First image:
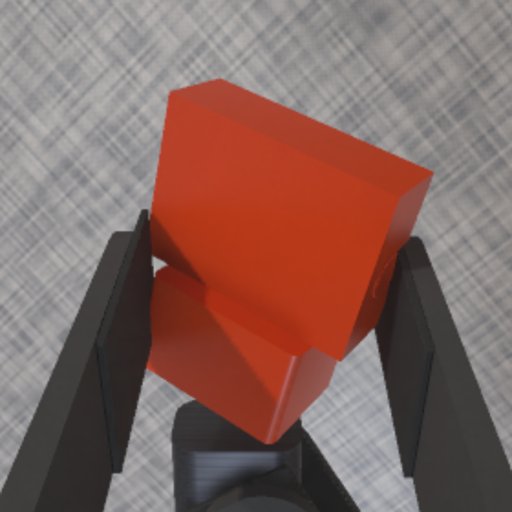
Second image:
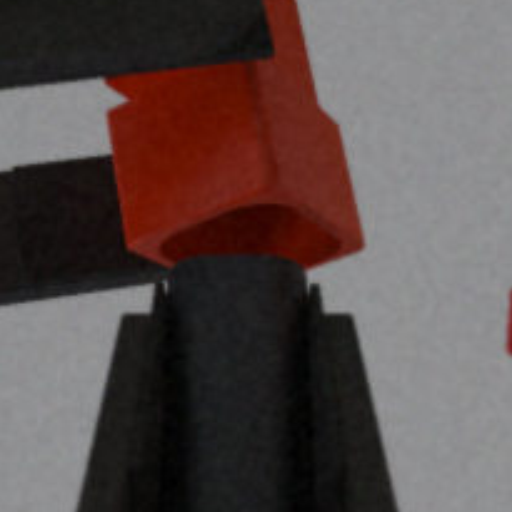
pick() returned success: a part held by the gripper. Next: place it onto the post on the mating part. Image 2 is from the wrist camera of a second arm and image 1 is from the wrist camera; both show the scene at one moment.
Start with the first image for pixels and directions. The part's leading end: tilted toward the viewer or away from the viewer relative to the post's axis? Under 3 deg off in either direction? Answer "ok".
Away
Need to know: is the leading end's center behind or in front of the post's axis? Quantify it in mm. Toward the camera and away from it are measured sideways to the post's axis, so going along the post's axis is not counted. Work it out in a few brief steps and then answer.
The first image: leading end at [236, 373], post at [237, 424]
The second image: leading end at [252, 248], post at [237, 307]
Let g be the gap along the axis, d the offset away from the first image's camera, and s the offset to the right in the first image
s ≈ -0.1 mm
In the first image it looks 8.9 mm out along the axis: 0.83 g + 0.56 d = 8.9
In the second image it looks 2.1 mm across the axis (right is positive): 1.0 d + 0.05 s = 2.1
Solving: g = 9.3 mm, d = 2.1 mm
Final answer: Behind, 2.1 mm
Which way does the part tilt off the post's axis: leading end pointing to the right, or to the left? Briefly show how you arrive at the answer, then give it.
Leading end at [236, 373]
30 mm back along its center line: [273, 231]
If it were straight, that would be at [235, 214]
The difference has a component of 37.7 px to the right
At about 6.18 px/mm, that's 37.7 / 6.18 = 6.1 mm
Its rear end leans asin(6.1 / 30) = 12° that way, so its leading end points to the left
Final answer: Left
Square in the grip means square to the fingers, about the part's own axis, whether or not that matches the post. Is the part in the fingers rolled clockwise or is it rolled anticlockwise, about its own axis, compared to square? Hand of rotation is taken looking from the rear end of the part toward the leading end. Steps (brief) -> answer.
Across its leading end, its midline runs from [174, 336] to [302, 414]
Square in the fingers, that would run from [158, 360] to [312, 387]
So it's rolled about 32° clockwise
Final answer: Clockwise
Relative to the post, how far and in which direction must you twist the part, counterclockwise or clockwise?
Twist it 31° counterclockwise.
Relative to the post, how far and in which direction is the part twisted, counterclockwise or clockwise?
It's twisted 31° clockwise.
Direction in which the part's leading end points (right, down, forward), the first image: [-0.22, 0.82, 0.53]
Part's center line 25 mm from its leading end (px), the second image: [220, 82]
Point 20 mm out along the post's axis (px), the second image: [237, 183]
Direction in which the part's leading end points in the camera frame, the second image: [0.17, 0.96, -0.24]
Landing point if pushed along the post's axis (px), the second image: [253, 308]
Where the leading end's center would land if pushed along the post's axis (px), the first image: [236, 417]
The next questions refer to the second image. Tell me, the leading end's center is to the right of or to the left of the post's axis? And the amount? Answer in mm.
Right, 2.1 mm
